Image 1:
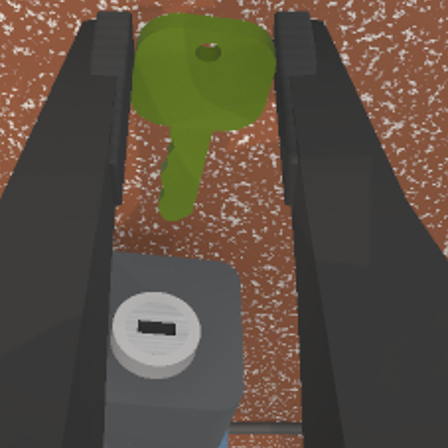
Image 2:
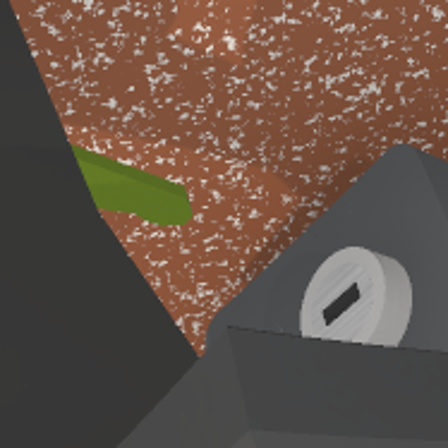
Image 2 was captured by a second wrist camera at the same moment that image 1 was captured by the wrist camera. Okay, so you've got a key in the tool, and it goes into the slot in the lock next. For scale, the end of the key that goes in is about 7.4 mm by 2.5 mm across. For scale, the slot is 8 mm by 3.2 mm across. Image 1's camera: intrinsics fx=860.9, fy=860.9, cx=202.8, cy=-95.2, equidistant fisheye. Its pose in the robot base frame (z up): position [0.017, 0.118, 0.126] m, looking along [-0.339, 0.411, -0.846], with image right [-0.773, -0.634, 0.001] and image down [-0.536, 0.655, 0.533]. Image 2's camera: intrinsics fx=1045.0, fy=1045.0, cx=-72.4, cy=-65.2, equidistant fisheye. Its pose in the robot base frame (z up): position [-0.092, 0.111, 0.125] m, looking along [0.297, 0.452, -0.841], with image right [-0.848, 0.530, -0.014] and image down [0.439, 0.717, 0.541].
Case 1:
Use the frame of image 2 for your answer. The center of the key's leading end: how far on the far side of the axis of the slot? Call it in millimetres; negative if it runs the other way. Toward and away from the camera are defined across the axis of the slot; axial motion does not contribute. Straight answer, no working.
8
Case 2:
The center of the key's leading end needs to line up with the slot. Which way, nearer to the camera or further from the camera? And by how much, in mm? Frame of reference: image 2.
Nearer, 8 mm
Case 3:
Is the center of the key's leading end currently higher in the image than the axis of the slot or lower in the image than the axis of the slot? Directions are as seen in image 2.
Higher
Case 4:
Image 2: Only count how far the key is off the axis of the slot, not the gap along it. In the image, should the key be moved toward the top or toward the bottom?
Bottom
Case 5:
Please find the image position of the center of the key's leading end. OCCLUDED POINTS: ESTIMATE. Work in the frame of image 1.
[170, 215]
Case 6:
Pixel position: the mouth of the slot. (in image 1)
[156, 328]
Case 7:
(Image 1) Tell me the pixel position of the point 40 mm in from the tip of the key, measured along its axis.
[203, 68]
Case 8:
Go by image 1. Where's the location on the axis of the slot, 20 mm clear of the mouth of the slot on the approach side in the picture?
[168, 278]
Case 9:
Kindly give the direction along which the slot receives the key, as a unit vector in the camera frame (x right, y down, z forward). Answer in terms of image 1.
[-0.15, 0.84, 0.53]
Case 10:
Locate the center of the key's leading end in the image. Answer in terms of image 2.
[187, 213]
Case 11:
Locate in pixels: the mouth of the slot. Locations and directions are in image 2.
[341, 304]
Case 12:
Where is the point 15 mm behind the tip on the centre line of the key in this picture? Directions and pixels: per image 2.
[103, 183]
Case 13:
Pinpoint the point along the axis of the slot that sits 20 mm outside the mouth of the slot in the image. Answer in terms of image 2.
[244, 274]
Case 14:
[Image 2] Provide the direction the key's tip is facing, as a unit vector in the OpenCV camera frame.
[0.89, 0.39, 0.25]
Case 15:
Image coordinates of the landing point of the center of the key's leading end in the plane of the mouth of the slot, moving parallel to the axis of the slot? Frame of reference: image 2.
[323, 261]
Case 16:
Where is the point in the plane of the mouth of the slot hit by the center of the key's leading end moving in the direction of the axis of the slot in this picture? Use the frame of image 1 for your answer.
[154, 290]
